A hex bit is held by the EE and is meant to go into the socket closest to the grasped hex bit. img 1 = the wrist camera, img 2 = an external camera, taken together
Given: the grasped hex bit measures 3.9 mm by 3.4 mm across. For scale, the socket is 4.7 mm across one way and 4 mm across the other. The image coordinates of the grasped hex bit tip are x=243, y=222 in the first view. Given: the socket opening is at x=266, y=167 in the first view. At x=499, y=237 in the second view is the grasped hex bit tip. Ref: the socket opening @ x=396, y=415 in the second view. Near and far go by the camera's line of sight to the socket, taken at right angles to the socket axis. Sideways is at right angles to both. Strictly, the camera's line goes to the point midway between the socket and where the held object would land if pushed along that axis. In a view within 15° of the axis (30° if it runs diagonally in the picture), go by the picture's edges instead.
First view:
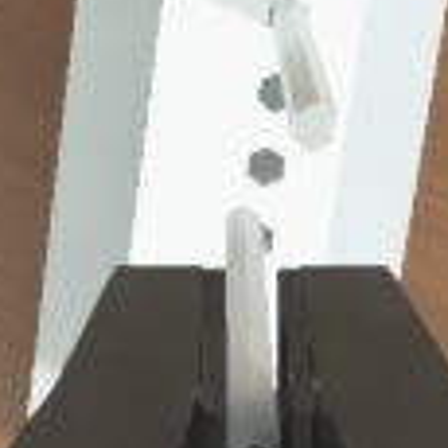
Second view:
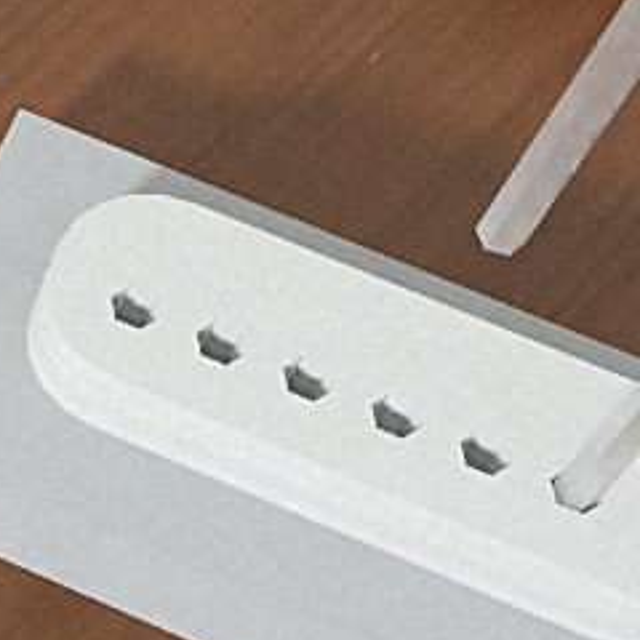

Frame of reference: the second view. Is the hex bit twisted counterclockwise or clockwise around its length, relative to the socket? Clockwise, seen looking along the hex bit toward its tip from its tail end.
counterclockwise

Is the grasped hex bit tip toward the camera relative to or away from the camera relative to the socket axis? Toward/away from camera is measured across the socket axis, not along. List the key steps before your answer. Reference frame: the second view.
The second view: tip at x=499, y=237, socket at x=396, y=415
The first view: tip at x=243, y=222, socket at x=266, y=167
Let g be the gap along the axis, d the offset away from the second view's camera, and s the offset to the right in the second view
s ≈ -1.2 mm
In the second view it looks 15.7 mm out along the axis: 0.59 g + 0.8 d = 15.7
In the first view it looks -2.7 mm across the axis (right is positive): -0.91 d + 0.41 s = -2.7
Solving: g = 23.3 mm, d = 2.4 mm
So: away
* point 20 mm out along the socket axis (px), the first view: x=270, y=210
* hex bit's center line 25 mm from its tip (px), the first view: x=246, y=295
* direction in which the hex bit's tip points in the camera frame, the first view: [0.00, -0.28, 0.96]
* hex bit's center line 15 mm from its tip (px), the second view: x=578, y=119
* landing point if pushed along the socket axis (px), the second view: x=396, y=389
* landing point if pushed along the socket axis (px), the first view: x=240, y=171

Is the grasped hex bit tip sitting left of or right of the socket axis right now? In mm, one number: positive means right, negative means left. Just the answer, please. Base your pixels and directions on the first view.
-2.7
